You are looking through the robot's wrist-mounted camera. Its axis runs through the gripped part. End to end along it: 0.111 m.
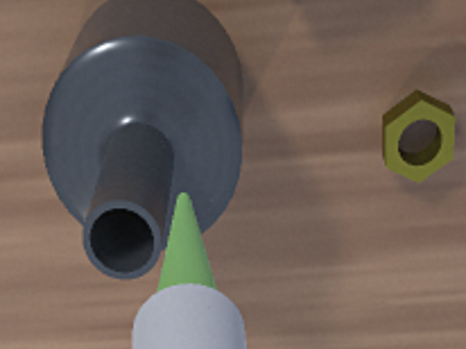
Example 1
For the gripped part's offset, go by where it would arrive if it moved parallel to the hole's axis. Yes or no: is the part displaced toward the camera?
Yes
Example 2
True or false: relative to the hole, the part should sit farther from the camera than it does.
True
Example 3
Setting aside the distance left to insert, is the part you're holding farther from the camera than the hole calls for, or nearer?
Nearer
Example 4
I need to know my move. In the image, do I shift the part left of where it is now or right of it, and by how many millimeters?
Left of it, 8.9 mm
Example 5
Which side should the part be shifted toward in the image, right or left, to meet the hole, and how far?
Left, 8.9 mm
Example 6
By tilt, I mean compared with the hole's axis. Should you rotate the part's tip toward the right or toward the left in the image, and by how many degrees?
Toward the right, 5°
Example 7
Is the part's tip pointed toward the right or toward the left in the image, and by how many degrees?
Toward the left, 5°
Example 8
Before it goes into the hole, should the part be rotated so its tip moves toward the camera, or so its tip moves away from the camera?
It should be rotated so its tip moves away from the camera.
